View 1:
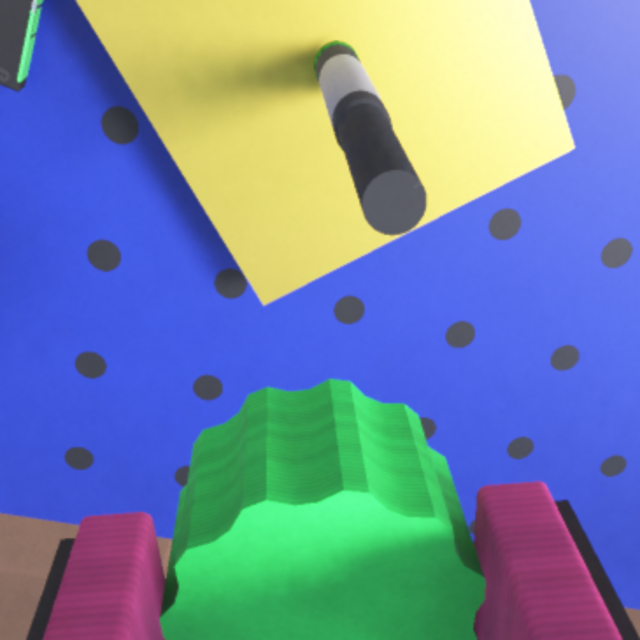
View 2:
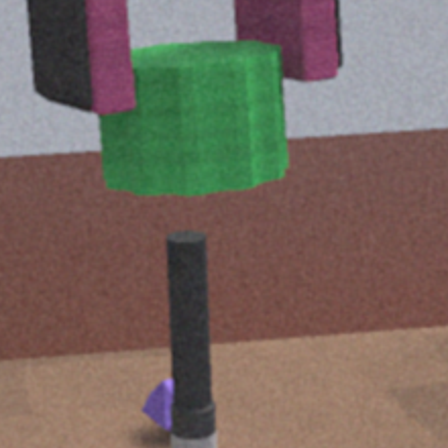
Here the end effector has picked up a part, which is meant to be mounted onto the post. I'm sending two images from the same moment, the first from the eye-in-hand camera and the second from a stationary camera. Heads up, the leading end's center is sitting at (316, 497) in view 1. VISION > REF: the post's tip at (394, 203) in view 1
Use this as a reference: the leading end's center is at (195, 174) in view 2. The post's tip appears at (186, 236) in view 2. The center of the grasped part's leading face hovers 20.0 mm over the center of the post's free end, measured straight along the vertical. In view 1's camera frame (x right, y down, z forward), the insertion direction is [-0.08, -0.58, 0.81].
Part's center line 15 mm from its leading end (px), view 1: (322, 582)
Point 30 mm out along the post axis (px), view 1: (441, 314)
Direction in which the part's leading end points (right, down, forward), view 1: [-0.06, -0.54, 0.84]
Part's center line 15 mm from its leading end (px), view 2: (189, 88)
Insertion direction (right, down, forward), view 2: [0.04, 0.98, 0.17]
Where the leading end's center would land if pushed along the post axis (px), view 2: (199, 286)
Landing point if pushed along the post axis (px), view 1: (307, 407)

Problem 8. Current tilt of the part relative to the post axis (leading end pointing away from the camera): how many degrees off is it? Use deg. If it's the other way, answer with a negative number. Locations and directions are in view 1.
+3

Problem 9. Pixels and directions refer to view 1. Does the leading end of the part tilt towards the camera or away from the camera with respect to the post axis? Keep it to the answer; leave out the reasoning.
Away

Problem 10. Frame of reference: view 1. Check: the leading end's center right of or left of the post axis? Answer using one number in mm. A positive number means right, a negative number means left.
-16

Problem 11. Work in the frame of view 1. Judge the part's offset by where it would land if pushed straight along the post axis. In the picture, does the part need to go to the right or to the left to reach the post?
It needs to go to the right.

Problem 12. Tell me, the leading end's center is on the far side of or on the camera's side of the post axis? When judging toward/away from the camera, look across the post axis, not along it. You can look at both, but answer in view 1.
Far side

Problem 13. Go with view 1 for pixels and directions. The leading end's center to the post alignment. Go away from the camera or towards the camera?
Towards
